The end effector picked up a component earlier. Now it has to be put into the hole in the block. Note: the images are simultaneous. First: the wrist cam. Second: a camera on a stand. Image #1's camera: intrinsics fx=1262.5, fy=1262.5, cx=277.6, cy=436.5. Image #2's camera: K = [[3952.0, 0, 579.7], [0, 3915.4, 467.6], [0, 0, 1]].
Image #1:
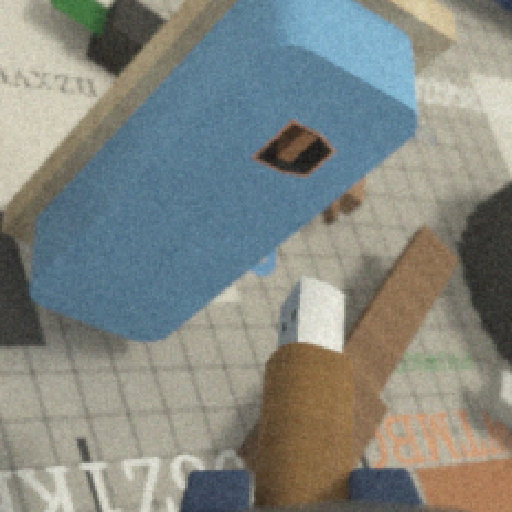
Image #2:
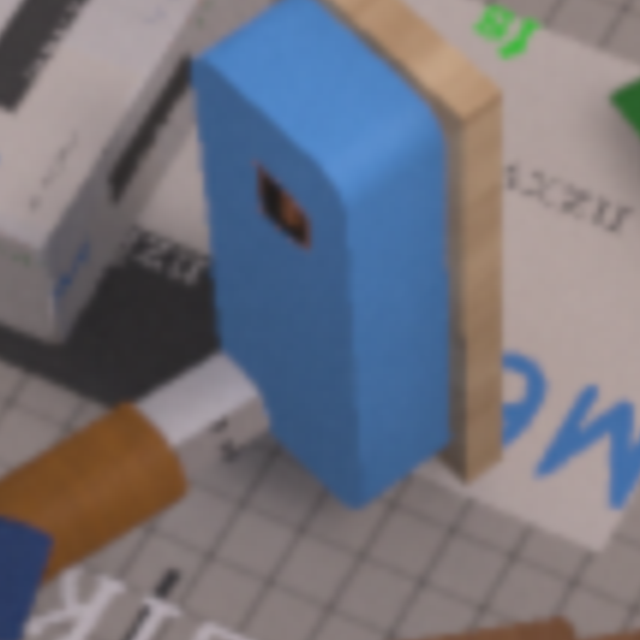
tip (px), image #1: [314, 297]
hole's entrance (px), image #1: [296, 151]
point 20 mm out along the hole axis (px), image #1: [300, 267]
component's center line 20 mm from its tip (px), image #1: [306, 413]
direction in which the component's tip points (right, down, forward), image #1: [0.06, -0.85, 0.52]
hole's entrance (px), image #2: [284, 210]
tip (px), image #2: [248, 392]
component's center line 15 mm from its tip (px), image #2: [135, 461]
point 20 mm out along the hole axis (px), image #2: [143, 309]
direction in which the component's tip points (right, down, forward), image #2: [0.80, -0.51, 0.32]
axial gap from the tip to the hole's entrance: 14.8 mm
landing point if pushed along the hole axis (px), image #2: [349, 319]
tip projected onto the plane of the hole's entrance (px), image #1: [311, 216]
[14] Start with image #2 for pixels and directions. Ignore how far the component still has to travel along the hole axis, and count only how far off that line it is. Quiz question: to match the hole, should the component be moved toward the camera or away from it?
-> Toward it
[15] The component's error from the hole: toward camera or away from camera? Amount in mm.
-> Away from camera, 3.8 mm.
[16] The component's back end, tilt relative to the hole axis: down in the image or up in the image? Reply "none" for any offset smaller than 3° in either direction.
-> up
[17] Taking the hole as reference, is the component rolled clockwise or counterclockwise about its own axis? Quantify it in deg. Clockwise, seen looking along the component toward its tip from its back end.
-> 14.8° counterclockwise
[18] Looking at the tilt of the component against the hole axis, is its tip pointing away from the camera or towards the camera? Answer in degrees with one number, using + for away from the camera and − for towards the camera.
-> -2.9
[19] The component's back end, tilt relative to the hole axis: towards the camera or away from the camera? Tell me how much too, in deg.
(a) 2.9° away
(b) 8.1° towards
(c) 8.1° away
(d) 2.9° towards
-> a
